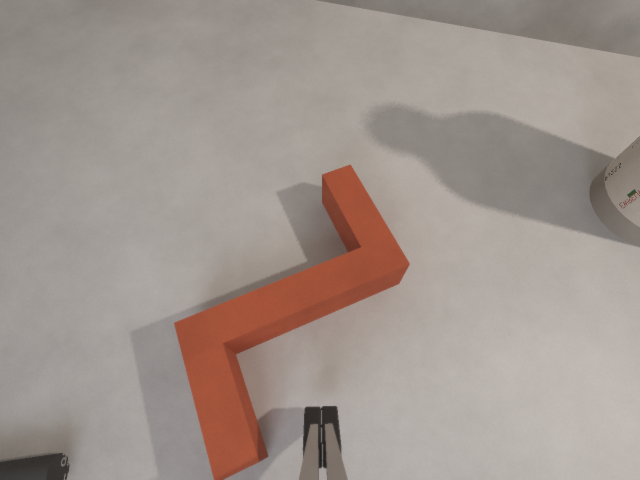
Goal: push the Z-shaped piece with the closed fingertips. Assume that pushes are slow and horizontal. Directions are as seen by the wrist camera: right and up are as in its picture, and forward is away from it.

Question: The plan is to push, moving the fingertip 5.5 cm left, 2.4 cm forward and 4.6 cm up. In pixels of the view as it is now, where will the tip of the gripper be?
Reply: [219, 309]

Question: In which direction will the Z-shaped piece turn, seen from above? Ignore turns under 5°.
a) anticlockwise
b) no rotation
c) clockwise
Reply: c
